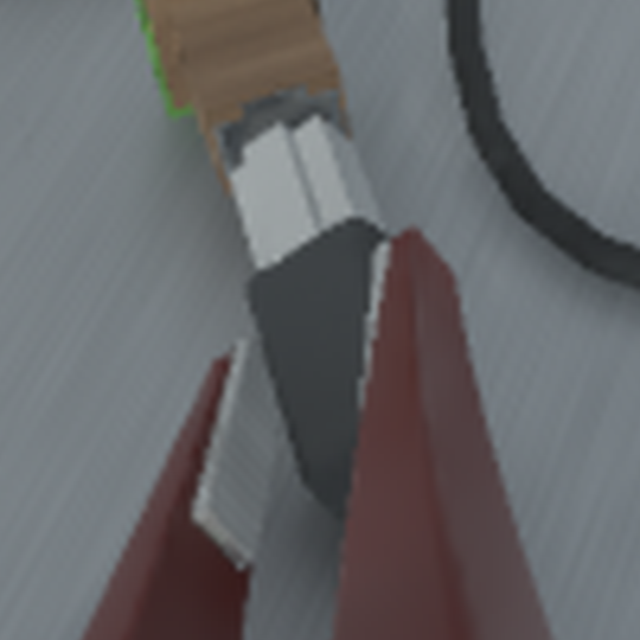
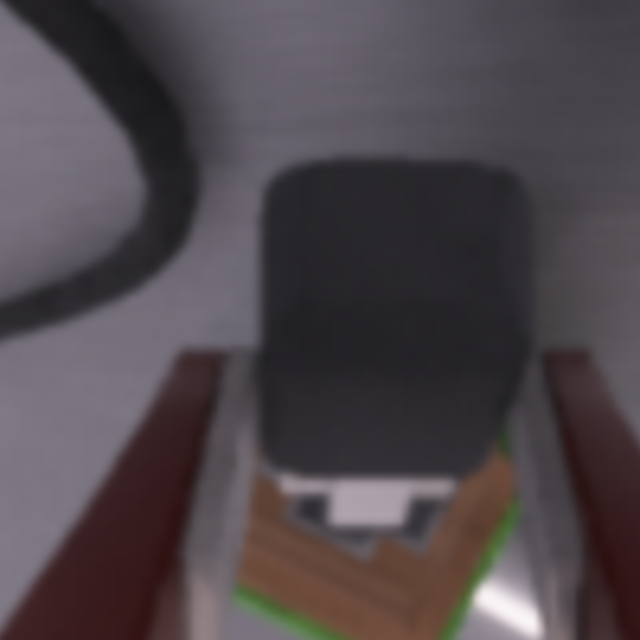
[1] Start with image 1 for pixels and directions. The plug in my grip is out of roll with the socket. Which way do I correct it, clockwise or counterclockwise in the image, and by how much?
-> Clockwise, by 27.5°.

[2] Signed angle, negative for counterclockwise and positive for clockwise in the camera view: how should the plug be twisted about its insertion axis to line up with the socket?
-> 27.5°

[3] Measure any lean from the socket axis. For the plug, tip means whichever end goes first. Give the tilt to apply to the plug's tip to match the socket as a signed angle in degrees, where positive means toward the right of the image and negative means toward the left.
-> -2.9°

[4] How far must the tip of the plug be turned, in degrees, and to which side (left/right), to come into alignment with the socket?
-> 2.9 degrees, left

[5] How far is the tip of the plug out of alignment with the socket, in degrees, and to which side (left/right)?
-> 2.9 degrees, right
